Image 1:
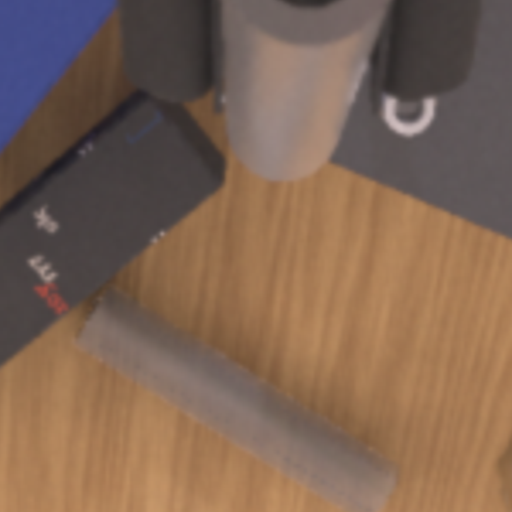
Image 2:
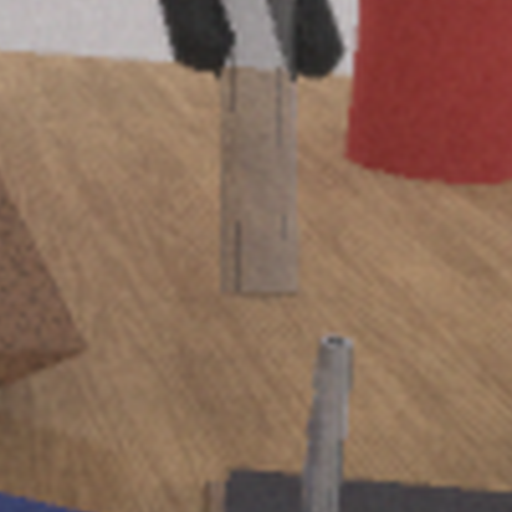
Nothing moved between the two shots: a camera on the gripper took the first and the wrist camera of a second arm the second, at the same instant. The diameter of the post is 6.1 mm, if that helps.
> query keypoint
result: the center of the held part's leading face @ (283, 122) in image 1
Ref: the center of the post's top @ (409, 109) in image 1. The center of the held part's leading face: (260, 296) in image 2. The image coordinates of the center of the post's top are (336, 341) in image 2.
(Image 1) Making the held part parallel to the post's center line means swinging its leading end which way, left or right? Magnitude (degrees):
1 degree right
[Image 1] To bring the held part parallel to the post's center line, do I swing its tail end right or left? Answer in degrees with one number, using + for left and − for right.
1
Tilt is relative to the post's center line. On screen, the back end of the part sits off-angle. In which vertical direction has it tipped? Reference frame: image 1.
Up
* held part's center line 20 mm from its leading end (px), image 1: (290, 76)
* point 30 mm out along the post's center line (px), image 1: (435, 185)
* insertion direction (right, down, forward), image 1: [0.03, -0.51, 0.86]
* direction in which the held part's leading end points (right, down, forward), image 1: [0.00, -0.15, 0.99]
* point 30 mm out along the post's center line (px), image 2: (360, 135)
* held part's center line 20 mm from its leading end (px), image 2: (258, 153)
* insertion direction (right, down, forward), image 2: [-0.12, 0.97, 0.22]
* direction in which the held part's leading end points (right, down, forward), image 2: [0.03, 0.99, -0.13]
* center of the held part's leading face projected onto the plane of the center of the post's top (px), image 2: (255, 343)
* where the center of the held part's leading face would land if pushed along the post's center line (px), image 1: (283, 107)
